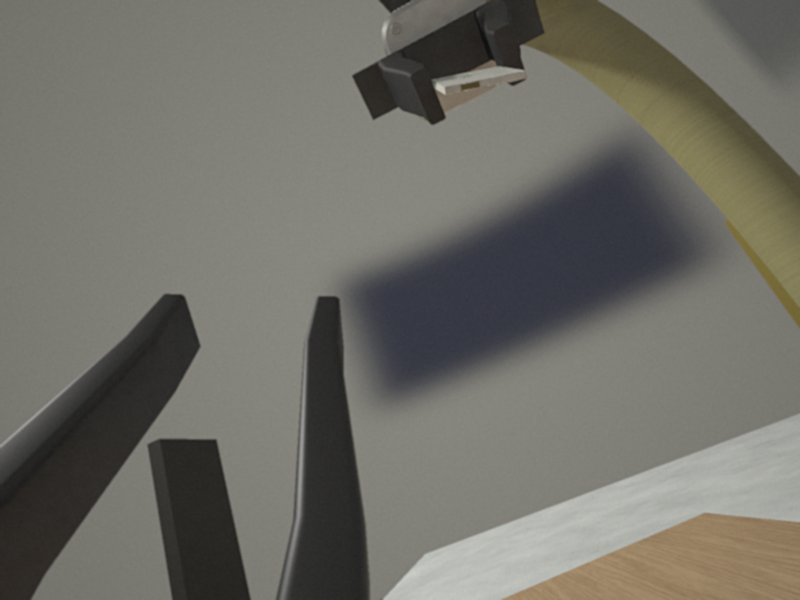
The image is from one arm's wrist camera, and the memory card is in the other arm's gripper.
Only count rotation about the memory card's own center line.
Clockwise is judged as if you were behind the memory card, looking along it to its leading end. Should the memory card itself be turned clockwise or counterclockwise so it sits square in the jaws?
clockwise
